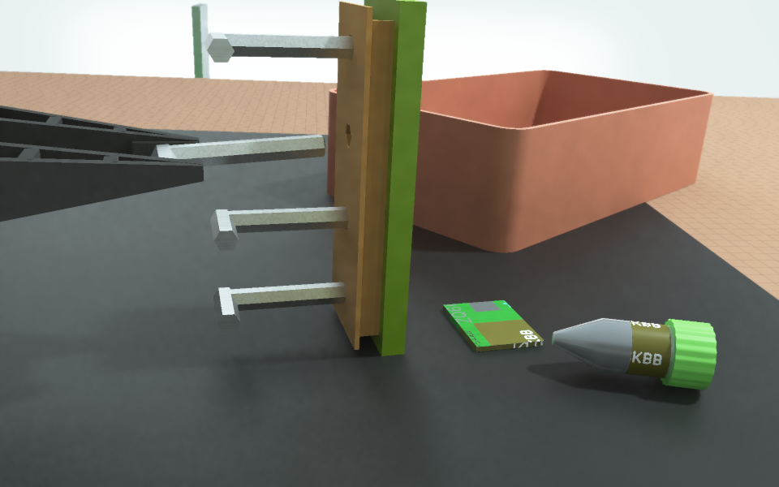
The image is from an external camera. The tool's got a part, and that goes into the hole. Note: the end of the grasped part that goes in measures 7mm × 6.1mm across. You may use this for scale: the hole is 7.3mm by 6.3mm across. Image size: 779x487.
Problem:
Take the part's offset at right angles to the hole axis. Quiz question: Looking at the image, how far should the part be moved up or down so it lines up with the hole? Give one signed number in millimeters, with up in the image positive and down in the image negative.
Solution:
+2.8 mm
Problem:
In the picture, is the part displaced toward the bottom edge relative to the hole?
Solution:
Yes
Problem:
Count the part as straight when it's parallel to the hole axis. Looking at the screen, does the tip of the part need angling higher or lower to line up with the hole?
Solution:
Lower
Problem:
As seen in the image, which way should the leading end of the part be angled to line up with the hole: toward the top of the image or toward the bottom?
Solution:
bottom
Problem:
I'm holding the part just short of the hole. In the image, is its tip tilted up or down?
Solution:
Up
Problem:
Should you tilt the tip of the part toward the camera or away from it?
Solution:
toward
